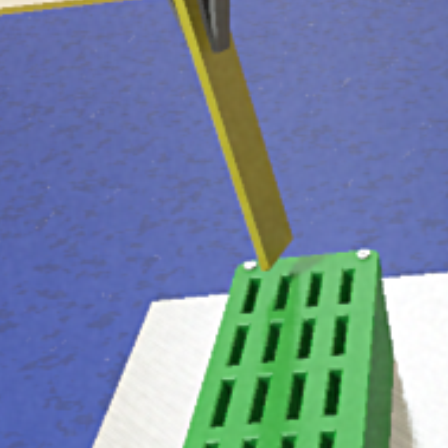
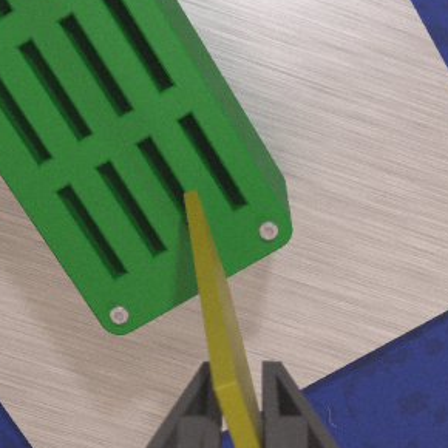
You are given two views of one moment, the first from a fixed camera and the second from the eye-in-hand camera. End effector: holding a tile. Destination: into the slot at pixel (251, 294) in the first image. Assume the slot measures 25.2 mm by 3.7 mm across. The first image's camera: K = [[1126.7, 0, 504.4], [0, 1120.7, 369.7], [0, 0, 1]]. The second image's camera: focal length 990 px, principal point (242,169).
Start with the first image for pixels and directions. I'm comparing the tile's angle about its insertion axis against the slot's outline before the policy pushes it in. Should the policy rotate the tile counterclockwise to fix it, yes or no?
Yes.
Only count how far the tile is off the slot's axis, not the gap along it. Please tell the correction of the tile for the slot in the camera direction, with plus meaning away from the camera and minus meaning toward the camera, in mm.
-11 mm
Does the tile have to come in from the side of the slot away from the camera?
Yes
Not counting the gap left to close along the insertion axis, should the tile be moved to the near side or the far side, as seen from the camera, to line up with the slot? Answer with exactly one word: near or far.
near
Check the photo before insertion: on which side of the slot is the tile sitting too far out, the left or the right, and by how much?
The right, 12 mm
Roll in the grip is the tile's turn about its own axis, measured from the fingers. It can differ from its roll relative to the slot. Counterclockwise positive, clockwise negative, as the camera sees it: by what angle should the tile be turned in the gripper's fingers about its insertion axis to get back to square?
-17°
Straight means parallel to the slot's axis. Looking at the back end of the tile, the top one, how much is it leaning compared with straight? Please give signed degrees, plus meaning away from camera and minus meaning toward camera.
+4°
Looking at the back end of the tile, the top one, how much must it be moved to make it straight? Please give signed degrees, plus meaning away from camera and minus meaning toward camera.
-4°
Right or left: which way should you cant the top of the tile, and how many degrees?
Right, 5 degrees
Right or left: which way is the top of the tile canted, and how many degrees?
Left, 5 degrees
